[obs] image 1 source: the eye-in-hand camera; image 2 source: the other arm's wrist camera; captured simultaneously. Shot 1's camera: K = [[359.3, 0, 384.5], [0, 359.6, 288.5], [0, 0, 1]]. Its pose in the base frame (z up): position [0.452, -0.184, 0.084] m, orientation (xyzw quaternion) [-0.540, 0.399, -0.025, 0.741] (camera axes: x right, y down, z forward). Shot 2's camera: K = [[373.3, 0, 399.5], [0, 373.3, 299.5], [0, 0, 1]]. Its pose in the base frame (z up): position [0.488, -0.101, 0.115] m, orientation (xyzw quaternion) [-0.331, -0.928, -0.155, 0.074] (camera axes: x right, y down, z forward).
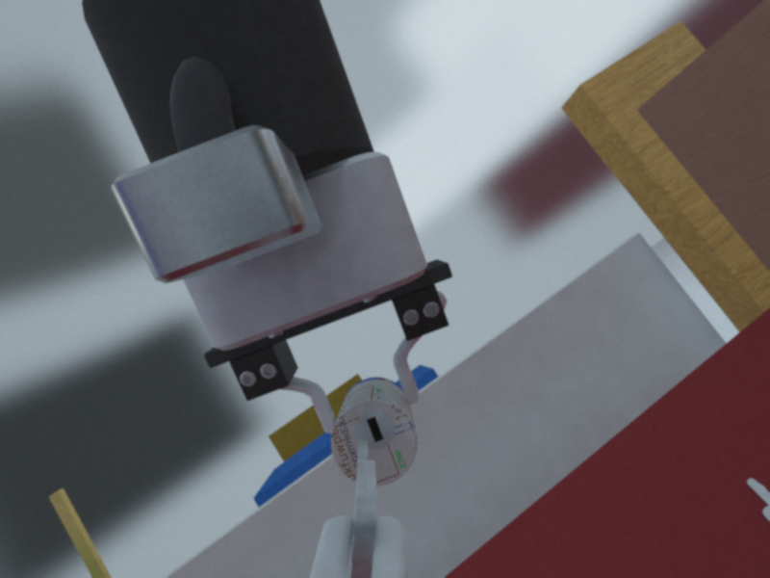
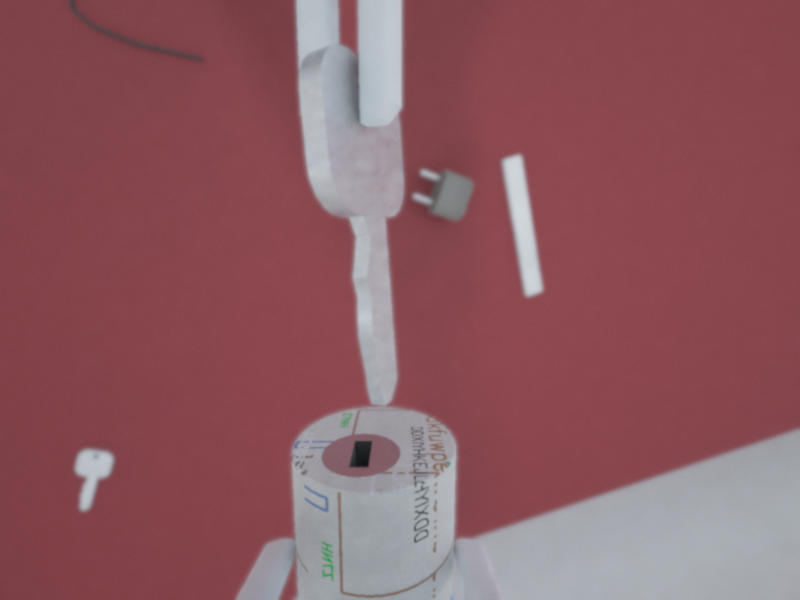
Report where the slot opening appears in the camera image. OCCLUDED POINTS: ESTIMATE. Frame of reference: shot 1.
x=375, y=429

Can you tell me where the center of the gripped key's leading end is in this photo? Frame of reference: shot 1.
x=362, y=444

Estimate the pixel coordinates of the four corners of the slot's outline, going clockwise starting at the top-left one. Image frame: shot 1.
x=366, y=419, x=375, y=416, x=383, y=439, x=375, y=442

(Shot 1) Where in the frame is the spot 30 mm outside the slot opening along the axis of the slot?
x=371, y=473

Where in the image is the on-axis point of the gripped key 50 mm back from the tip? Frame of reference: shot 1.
x=361, y=553

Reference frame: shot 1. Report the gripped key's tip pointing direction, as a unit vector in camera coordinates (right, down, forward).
[-0.06, 0.02, 1.00]

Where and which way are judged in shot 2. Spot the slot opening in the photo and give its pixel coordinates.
x=361, y=453

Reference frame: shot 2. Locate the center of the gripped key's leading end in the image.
x=381, y=402

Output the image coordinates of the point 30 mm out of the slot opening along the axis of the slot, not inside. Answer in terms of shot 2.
x=358, y=286

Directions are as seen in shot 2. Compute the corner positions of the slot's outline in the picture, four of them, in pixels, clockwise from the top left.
x=355, y=440, x=372, y=440, x=368, y=467, x=348, y=467

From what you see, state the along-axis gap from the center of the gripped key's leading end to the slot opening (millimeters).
10 mm

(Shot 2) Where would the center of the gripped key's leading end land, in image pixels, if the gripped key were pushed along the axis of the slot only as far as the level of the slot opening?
x=381, y=455

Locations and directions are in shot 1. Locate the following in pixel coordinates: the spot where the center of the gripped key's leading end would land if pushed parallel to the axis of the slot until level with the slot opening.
x=364, y=431

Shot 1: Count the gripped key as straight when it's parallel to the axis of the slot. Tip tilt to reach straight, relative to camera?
2° toward the camera.

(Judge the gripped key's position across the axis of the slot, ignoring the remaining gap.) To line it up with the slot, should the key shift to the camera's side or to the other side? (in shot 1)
the camera's side

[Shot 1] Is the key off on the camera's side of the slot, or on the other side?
the other side

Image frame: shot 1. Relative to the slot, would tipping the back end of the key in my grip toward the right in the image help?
No

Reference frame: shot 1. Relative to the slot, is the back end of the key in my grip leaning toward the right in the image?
Yes

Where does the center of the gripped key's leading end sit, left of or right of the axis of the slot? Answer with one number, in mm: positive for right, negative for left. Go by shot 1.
-3

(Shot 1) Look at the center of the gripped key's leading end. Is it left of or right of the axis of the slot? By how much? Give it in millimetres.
Left, 3 mm

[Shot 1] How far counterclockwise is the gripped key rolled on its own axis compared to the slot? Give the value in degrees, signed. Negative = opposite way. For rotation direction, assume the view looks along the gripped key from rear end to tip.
-26

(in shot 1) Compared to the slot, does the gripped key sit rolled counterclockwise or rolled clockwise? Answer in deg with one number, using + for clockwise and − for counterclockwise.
26

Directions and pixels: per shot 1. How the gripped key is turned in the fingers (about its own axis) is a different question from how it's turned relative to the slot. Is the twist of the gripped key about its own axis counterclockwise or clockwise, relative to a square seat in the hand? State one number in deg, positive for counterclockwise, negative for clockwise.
-5
